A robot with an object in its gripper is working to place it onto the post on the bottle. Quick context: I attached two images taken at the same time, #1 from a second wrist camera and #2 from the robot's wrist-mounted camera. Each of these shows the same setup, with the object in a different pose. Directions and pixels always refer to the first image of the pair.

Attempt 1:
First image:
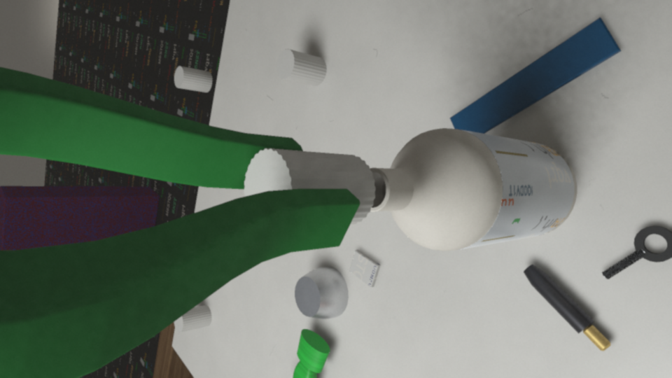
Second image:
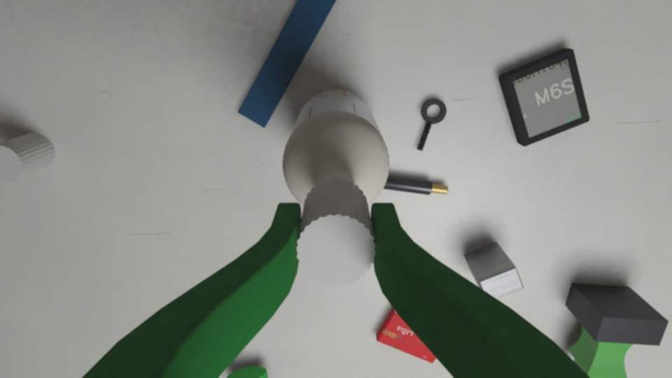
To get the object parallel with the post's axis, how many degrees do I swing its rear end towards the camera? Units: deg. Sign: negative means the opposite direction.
0
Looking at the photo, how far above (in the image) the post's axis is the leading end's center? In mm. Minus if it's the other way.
0.0
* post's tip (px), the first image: (372, 189)
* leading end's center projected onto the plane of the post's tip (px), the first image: (372, 189)

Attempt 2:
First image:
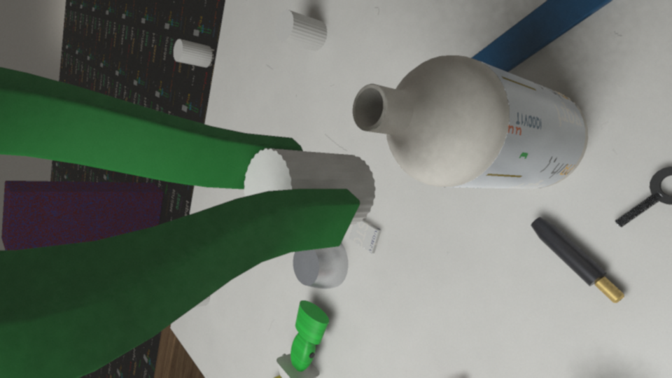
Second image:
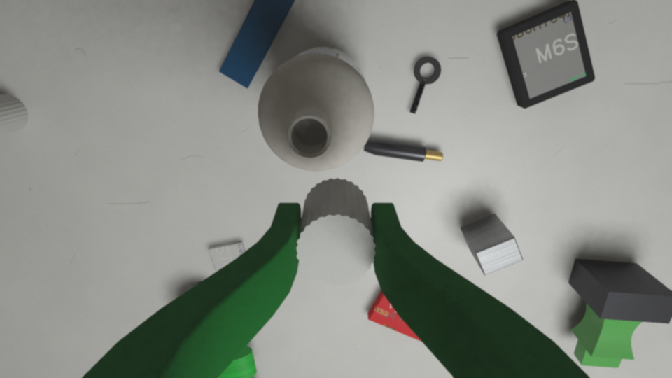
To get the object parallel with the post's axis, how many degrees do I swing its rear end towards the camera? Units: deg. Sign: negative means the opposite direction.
-1
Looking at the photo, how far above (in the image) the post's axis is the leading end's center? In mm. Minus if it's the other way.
-25.3
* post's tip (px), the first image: (368, 107)
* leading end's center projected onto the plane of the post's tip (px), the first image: (353, 189)

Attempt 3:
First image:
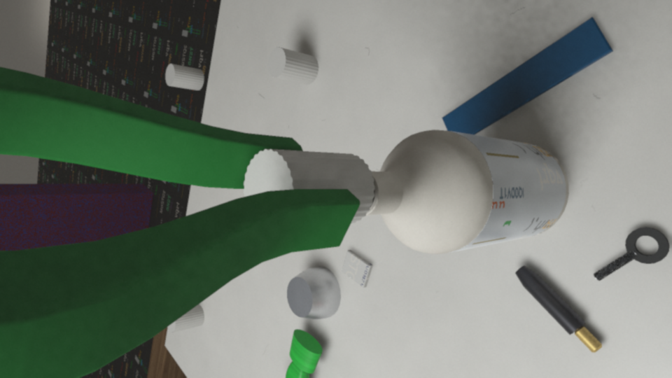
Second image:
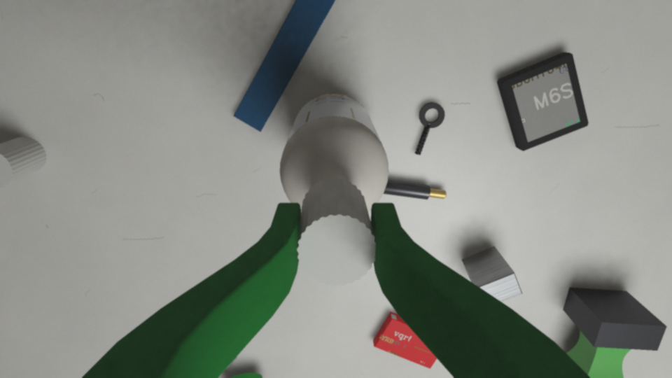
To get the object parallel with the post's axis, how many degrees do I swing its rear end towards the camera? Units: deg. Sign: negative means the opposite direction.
-1
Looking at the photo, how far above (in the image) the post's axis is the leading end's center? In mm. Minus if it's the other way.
1.5
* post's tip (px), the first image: (361, 193)
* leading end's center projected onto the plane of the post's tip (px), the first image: (362, 188)
